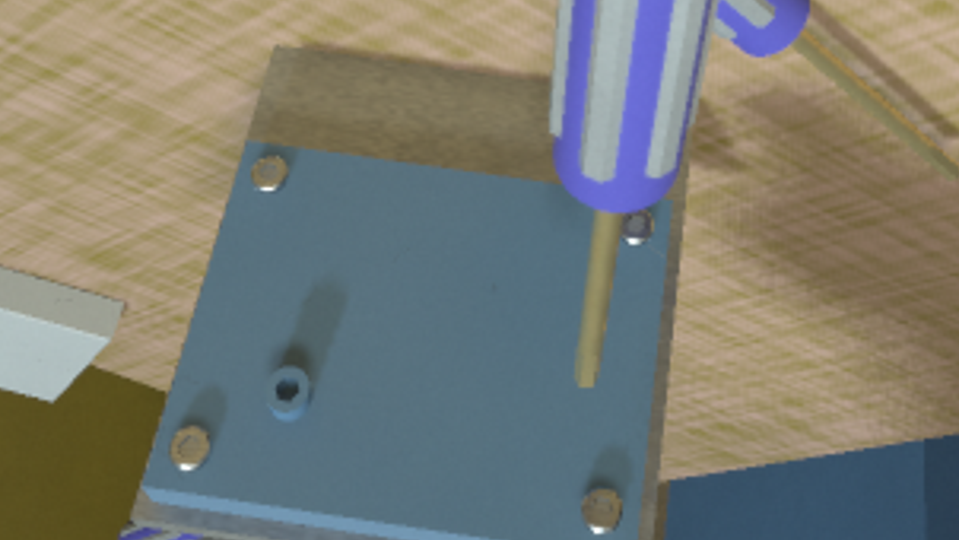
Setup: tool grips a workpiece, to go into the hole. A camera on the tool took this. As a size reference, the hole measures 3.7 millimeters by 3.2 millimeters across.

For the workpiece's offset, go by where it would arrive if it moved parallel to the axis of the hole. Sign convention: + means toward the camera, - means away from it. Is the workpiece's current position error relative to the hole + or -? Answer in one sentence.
The error is +.
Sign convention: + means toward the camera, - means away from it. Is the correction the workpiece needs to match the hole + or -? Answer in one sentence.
The correction is -.
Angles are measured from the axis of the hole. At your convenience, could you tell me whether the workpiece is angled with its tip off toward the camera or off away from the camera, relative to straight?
Toward
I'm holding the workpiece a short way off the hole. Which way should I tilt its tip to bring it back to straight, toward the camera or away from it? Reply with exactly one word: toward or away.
away
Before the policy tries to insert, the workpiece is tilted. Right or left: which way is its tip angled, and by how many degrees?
Left, 2.8 degrees
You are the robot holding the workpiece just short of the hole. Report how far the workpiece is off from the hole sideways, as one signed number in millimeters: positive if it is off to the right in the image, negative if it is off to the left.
+40.6 mm
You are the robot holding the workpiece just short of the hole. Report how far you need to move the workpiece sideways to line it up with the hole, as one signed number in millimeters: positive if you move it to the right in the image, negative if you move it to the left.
-40.6 mm
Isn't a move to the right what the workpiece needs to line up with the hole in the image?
No
